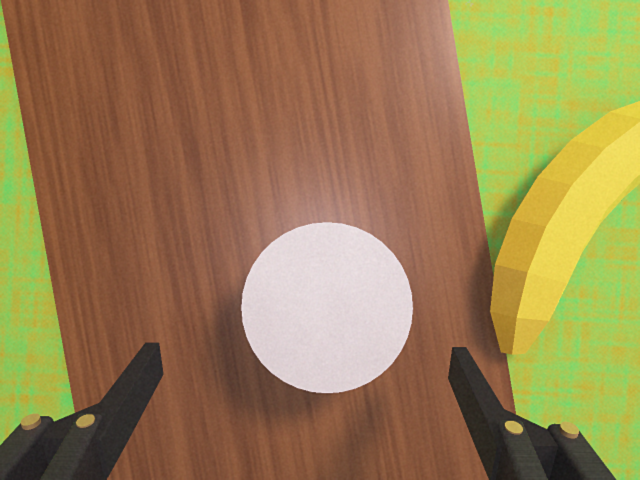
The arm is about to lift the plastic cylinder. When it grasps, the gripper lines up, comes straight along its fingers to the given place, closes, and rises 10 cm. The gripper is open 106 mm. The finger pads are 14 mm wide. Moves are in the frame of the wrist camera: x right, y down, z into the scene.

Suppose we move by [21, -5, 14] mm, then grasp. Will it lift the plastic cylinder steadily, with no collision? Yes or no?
Yes

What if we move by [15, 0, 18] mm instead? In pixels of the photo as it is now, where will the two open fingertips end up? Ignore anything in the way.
[213, 347] and [472, 350]

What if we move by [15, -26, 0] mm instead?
[200, 287] and [489, 291]

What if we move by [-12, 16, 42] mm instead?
[167, 368] and [396, 371]

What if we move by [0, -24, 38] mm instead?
[190, 284] and [425, 287]

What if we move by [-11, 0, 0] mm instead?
[130, 358] and [418, 363]
